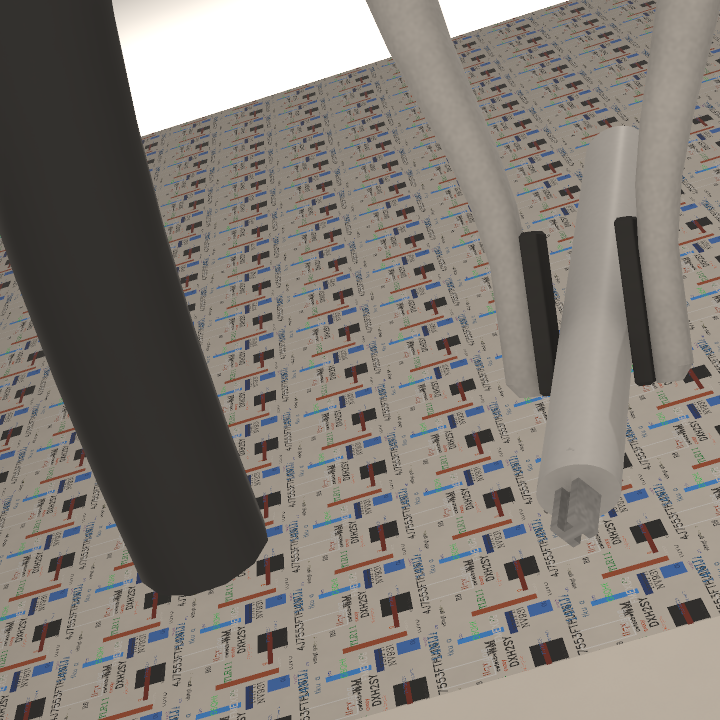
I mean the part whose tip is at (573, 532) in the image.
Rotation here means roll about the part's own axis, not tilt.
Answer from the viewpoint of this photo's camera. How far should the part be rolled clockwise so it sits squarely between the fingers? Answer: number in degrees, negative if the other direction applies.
31
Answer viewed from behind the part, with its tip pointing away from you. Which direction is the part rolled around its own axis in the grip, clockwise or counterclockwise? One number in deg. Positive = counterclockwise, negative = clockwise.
-31
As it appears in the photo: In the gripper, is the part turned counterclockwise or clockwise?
counterclockwise
